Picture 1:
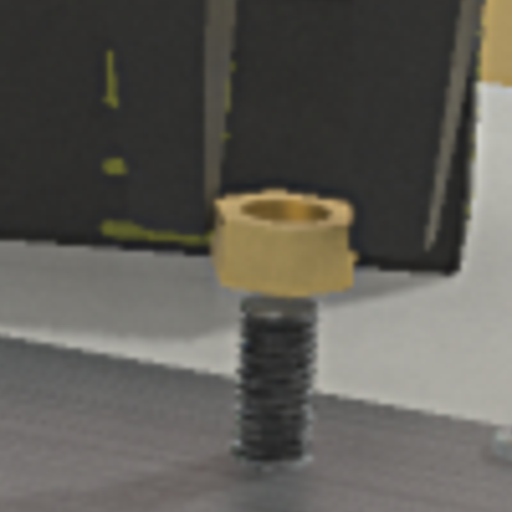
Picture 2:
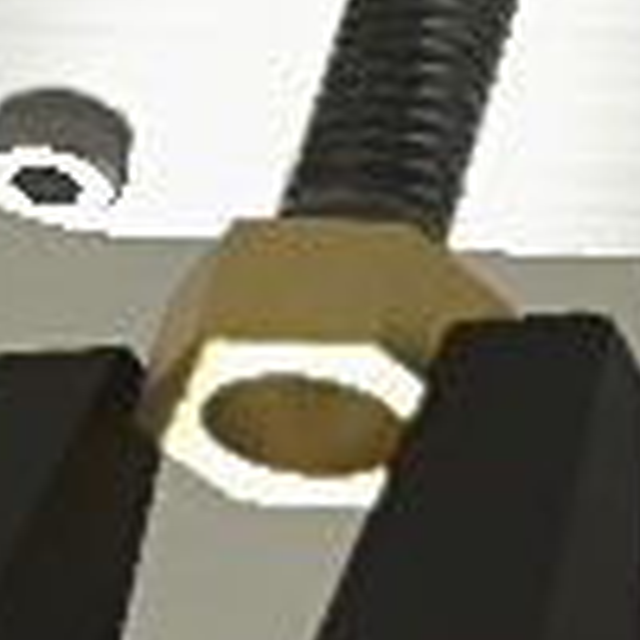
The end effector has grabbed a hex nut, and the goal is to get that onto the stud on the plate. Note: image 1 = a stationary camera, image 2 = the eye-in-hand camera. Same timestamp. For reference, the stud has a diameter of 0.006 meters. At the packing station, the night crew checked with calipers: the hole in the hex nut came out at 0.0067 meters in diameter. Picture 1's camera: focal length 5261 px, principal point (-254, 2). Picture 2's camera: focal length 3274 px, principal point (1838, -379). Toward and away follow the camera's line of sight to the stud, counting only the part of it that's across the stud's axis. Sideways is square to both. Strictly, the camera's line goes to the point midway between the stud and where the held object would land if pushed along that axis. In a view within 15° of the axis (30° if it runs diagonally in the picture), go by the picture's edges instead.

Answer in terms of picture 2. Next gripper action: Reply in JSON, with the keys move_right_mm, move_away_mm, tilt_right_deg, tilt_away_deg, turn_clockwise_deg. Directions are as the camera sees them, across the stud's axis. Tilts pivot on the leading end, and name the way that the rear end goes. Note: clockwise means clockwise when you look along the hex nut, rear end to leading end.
{"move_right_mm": -0.1, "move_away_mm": -0.2, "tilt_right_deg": 0, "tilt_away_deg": 0, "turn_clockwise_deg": 0}
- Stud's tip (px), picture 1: (280, 303)
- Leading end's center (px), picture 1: (281, 278)
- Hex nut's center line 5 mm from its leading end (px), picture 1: (285, 212)
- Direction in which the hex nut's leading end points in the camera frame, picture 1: [-0.03, 0.97, 0.22]
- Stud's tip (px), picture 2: (357, 246)
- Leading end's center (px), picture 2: (346, 295)
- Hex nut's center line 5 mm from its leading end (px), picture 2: (306, 424)
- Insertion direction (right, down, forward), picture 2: [-0.06, -0.70, 0.71]
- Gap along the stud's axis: 1.8 mm
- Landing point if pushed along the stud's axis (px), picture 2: (360, 250)
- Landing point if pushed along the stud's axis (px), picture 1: (280, 302)
